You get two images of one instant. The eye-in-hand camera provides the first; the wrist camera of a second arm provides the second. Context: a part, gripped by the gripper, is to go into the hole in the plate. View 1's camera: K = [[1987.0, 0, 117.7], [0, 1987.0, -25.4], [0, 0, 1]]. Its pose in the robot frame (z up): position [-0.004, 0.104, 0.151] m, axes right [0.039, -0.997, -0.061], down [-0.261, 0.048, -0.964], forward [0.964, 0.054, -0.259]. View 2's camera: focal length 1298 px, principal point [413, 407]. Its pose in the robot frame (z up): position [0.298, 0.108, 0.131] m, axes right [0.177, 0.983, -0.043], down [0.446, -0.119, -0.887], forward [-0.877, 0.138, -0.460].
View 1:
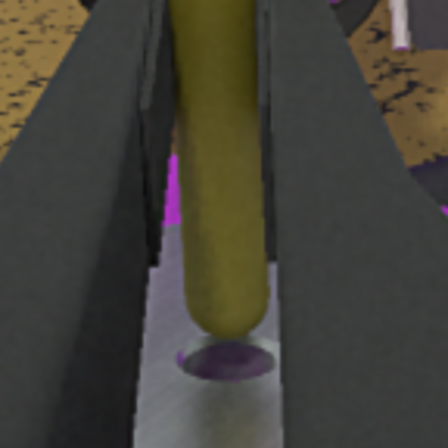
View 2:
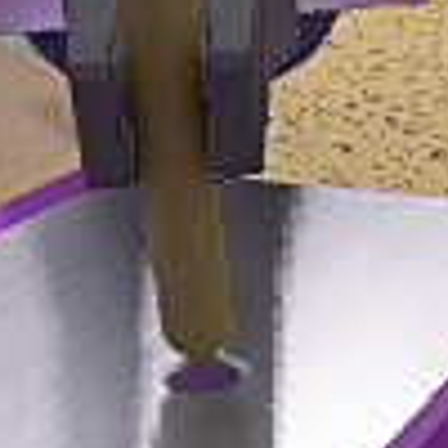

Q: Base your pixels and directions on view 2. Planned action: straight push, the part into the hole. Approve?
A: Yes. It's lined up and straight, so push it straight in.

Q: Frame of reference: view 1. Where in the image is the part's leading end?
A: [229, 334]

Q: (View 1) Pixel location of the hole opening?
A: [229, 356]

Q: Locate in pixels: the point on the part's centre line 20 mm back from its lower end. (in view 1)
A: [218, 129]

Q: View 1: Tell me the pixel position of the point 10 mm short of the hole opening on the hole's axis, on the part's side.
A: [224, 256]

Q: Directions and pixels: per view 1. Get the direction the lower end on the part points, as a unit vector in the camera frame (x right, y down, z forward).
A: [0.06, 0.97, 0.25]

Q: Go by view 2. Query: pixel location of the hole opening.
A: [203, 373]

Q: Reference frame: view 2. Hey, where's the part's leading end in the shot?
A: [200, 355]

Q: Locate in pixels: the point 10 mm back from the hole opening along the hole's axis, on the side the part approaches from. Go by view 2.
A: [193, 290]

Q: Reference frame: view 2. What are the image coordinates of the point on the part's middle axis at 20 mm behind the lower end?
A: [177, 182]

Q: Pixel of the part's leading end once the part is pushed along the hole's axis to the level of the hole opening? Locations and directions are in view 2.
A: [202, 373]

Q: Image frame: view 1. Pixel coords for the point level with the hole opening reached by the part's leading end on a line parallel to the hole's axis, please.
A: [230, 356]

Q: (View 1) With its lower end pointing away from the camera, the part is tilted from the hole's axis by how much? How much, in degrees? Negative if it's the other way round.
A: 0
